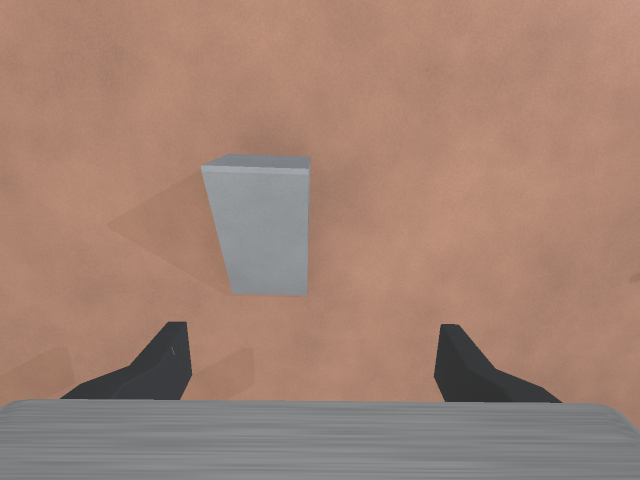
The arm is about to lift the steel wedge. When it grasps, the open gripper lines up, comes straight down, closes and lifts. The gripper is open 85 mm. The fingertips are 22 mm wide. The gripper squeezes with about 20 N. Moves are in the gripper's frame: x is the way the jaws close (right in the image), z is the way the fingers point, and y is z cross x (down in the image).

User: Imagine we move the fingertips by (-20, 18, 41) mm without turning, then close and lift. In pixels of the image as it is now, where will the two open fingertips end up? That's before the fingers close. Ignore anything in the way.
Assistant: (178, 329) and (362, 331)

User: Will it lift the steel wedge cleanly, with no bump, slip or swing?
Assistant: No
